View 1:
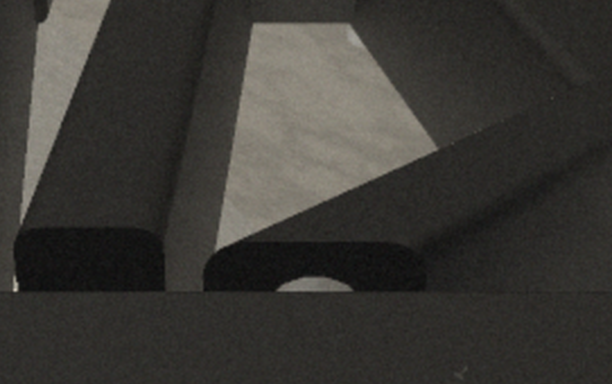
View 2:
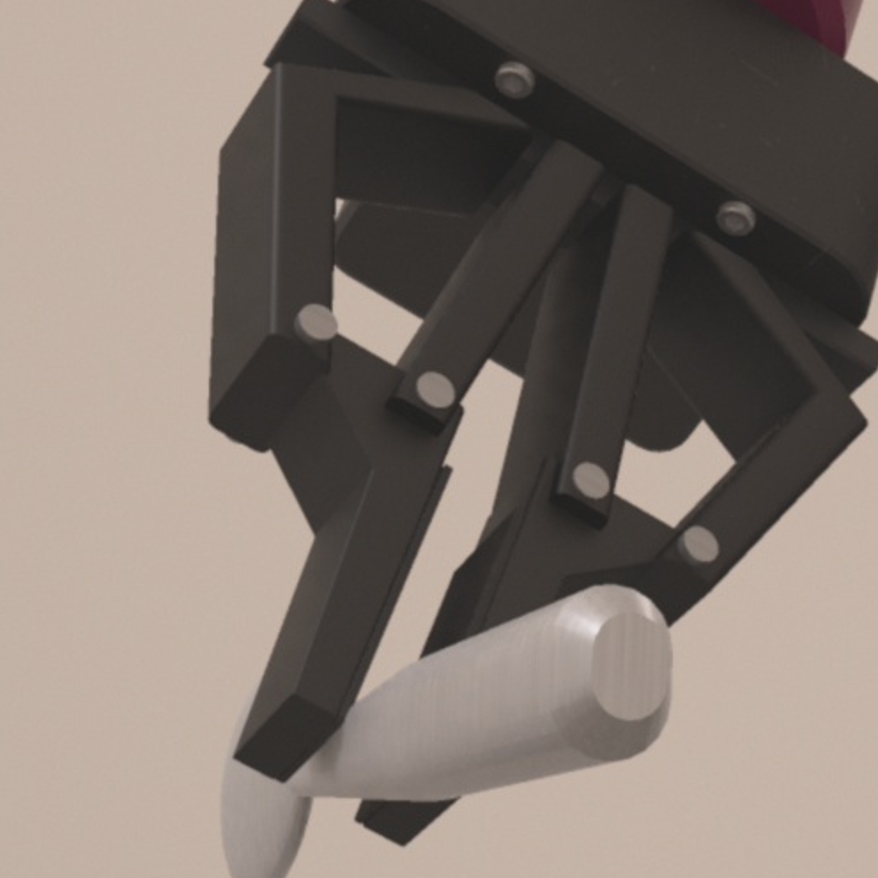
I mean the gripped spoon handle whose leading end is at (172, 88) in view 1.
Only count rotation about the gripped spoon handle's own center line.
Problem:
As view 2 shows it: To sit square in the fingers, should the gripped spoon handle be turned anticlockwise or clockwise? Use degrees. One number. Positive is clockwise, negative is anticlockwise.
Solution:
24
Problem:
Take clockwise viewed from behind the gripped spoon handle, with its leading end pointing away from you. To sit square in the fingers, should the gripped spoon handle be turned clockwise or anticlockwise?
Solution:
Anticlockwise
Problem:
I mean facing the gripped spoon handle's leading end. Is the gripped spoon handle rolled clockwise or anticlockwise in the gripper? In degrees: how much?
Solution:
Anticlockwise, 24 degrees
